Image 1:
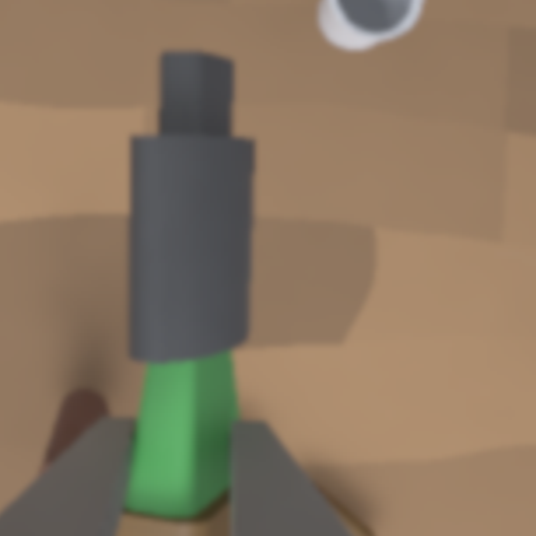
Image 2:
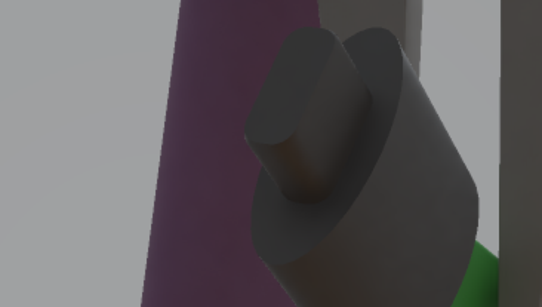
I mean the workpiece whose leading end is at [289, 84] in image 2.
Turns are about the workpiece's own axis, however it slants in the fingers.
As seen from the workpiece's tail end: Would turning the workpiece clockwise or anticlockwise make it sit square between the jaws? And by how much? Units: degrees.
Clockwise, 20.6 degrees
